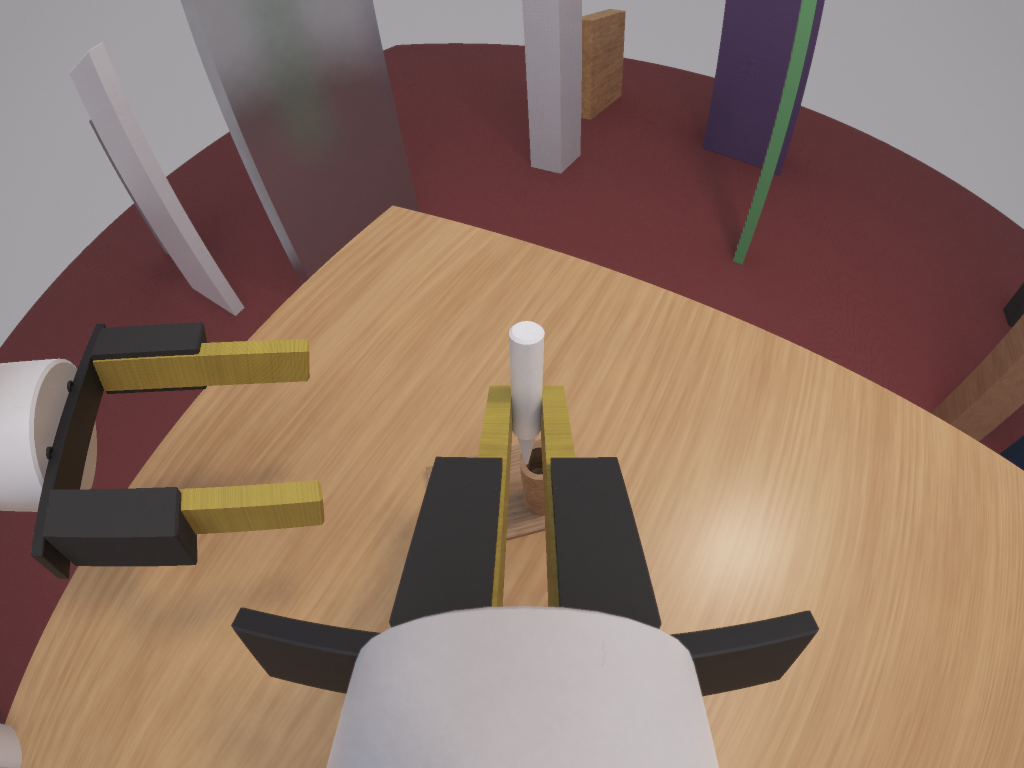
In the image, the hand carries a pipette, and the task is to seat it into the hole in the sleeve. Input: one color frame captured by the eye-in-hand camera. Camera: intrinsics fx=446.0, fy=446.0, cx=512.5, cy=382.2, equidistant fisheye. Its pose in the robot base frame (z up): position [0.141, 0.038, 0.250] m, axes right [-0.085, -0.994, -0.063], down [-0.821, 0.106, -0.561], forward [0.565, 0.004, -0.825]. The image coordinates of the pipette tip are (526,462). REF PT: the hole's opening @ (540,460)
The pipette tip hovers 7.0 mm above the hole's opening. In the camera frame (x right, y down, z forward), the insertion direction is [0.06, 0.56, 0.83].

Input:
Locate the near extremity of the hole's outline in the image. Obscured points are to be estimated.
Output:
(541,474)
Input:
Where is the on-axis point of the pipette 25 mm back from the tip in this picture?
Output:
(526,428)
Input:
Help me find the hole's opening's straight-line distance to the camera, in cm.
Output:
20.5 cm
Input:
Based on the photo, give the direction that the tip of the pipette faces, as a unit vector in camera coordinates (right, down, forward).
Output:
[0.02, 0.68, 0.73]
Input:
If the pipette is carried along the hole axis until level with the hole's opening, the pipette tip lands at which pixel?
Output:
(526,468)
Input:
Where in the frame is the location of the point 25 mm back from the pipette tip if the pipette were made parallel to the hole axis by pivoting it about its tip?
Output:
(524,436)
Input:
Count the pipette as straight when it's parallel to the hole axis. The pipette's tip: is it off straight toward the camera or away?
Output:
Toward, by 9°.
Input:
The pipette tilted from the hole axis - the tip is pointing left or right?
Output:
Left
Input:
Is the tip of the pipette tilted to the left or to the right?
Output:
The tip is tilted to the left.
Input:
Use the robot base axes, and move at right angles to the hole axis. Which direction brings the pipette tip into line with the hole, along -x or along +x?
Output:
+x
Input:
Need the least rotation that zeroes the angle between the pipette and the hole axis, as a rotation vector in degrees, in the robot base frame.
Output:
[-3, -9, 0]
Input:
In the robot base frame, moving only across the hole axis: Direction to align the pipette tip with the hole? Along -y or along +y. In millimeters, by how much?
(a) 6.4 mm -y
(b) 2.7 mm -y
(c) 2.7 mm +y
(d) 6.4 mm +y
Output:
a
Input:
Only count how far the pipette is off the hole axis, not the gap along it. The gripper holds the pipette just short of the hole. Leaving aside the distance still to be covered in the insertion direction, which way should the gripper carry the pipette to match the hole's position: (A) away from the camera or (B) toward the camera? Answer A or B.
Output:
A
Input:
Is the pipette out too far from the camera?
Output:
No
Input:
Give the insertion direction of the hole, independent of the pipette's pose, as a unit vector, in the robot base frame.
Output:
[0.00, 0.00, -1.00]
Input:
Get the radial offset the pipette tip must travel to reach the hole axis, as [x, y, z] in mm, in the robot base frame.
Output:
[3.4, -6.4, 0.0]
